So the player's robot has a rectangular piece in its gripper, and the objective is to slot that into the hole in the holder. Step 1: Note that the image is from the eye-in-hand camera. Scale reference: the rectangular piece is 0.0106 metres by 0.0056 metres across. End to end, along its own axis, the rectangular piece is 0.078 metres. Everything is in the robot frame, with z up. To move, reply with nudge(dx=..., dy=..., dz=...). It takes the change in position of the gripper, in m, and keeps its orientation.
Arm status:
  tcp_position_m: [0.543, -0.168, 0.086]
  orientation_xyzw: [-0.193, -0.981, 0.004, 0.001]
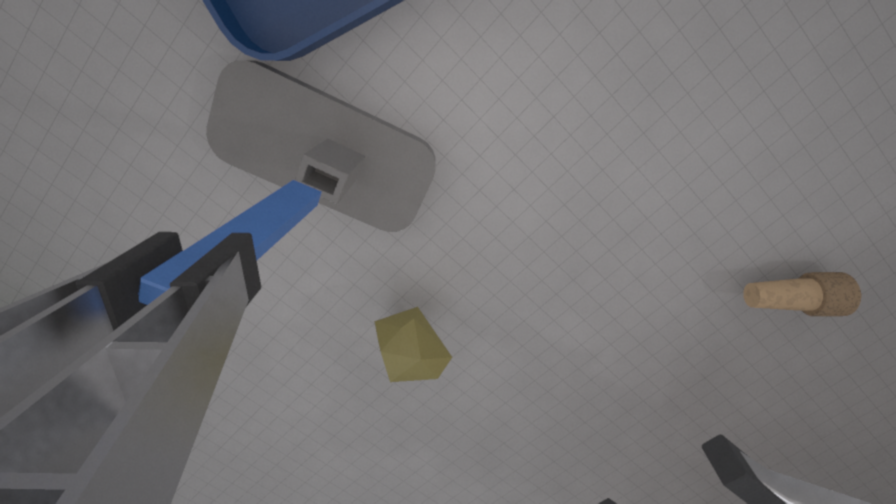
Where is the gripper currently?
[0.543, -0.168, 0.086]
